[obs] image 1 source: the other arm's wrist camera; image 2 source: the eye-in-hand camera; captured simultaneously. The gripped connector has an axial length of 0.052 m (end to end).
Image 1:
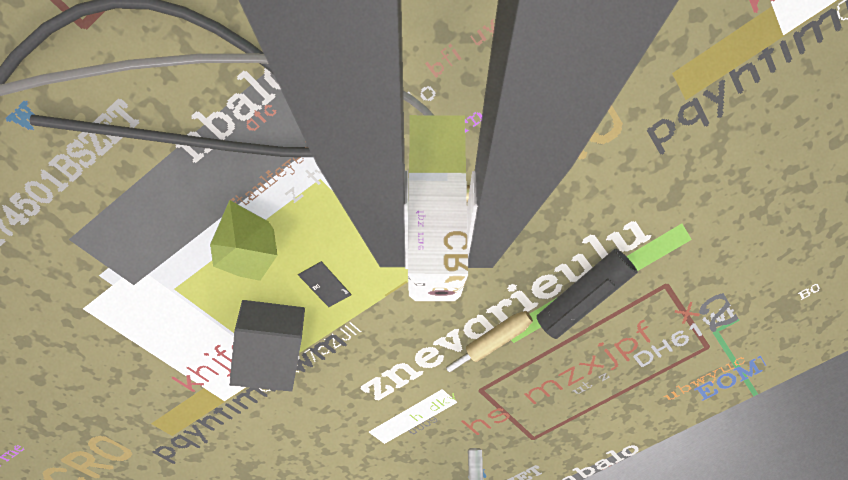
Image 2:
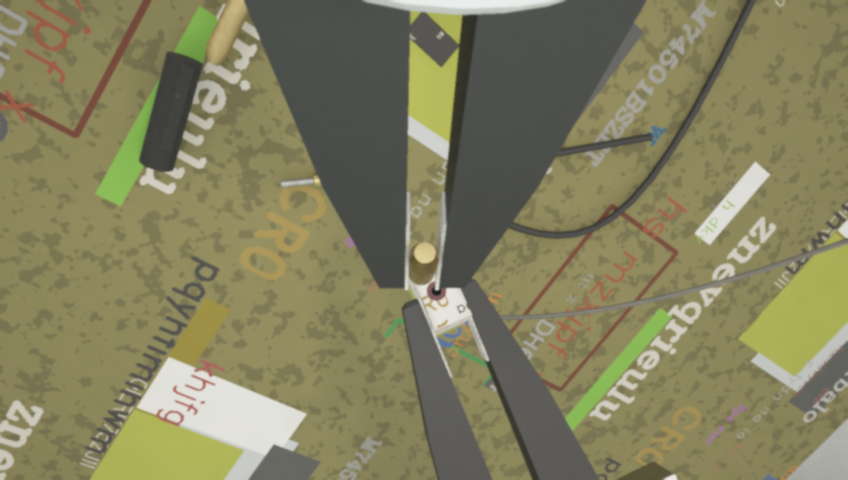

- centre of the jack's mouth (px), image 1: (441, 292)
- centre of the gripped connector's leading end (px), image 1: (474, 448)
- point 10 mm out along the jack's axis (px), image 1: (441, 326)
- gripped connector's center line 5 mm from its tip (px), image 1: (475, 467)
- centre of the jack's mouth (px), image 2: (436, 290)
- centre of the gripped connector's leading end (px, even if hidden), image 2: (419, 280)
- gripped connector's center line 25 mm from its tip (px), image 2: (421, 268)
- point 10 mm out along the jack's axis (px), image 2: (437, 286)
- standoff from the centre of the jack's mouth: 44 mm
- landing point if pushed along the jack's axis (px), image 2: (416, 298)
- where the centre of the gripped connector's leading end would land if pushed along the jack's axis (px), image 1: (471, 293)

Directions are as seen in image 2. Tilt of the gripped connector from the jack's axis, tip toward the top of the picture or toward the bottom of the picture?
up

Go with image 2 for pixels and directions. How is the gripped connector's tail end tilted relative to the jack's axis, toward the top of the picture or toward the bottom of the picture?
down

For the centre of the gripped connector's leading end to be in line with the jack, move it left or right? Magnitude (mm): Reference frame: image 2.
8 mm right

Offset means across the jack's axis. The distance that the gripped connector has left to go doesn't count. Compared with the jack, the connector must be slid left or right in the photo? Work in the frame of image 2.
Right

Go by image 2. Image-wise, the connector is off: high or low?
Low

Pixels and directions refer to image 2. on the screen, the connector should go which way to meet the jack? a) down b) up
b
